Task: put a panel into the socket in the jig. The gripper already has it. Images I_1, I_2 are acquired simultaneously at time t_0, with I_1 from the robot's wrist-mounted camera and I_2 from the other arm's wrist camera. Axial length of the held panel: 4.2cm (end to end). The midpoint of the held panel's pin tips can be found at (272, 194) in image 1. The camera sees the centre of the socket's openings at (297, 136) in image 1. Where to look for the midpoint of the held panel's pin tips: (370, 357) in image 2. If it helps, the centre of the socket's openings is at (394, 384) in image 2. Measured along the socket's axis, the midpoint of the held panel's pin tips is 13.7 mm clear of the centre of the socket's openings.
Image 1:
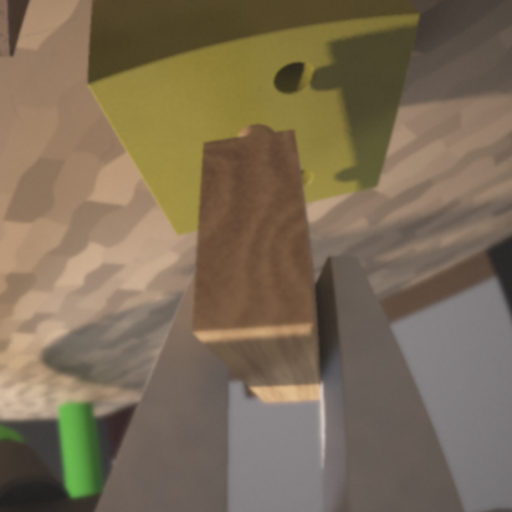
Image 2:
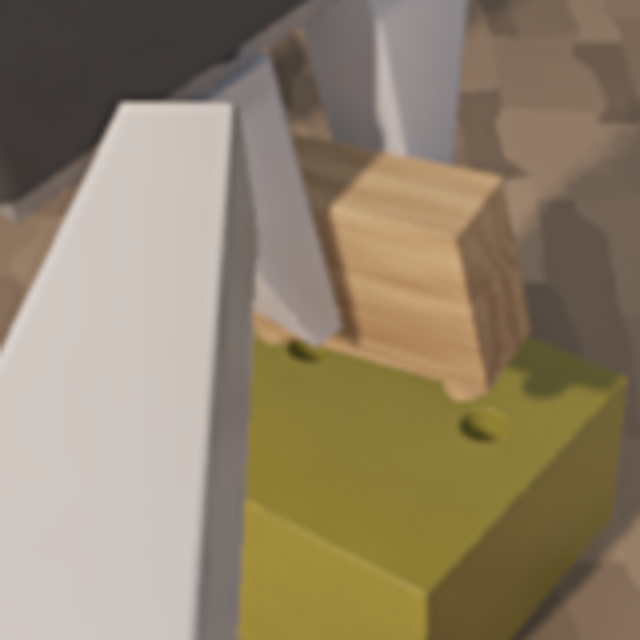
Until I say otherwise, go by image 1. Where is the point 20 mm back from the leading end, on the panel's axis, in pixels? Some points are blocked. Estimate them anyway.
(276, 272)
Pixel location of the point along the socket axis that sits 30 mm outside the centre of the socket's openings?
(336, 243)
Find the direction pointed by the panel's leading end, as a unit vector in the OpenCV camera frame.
[0.01, -0.91, 0.41]
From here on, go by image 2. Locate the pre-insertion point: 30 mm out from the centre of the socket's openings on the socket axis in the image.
(395, 250)
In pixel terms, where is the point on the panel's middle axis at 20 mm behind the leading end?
(347, 273)
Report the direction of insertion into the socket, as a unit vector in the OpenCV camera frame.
[-0.01, 0.83, 0.56]
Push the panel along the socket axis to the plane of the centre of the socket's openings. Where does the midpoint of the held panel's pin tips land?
(370, 417)
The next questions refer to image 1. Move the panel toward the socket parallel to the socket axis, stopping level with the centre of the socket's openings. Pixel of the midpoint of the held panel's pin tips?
(258, 150)
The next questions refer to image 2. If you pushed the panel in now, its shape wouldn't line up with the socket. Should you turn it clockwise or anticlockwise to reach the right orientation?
Turn it clockwise.
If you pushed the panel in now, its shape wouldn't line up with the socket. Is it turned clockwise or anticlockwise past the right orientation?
It's turned anticlockwise past it.
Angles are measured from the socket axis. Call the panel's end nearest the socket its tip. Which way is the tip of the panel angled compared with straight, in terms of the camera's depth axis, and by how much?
Away from the camera, 6°
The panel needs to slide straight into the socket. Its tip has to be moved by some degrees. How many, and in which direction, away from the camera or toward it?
6 degrees, toward the camera.
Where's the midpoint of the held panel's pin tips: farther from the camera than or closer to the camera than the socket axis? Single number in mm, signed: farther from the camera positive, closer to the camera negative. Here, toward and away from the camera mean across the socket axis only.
-9.2
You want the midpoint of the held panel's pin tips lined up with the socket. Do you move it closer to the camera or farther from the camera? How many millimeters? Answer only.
9.2 mm farther
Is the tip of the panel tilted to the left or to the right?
The tip is tilted to the right.
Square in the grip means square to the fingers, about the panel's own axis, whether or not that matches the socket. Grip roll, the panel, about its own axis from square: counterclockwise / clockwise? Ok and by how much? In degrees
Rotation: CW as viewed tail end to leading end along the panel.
14° counterclockwise
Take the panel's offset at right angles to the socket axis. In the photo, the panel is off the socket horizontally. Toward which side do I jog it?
The right side
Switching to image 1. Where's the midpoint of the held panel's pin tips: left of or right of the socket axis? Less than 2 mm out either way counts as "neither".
Left
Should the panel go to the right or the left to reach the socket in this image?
The right
